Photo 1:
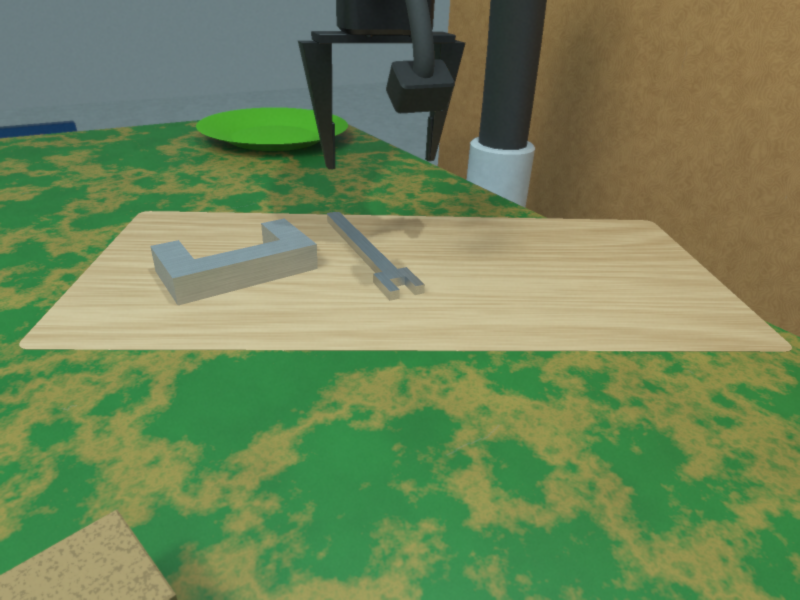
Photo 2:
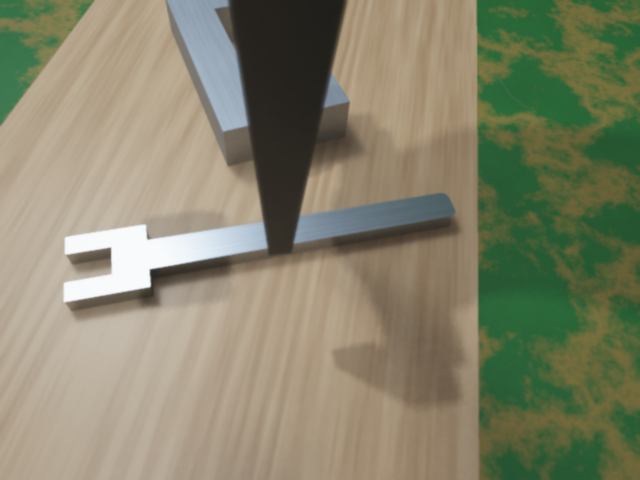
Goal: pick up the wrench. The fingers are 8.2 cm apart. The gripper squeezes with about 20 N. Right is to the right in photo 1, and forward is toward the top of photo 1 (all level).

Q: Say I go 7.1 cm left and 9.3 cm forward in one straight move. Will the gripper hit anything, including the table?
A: No.
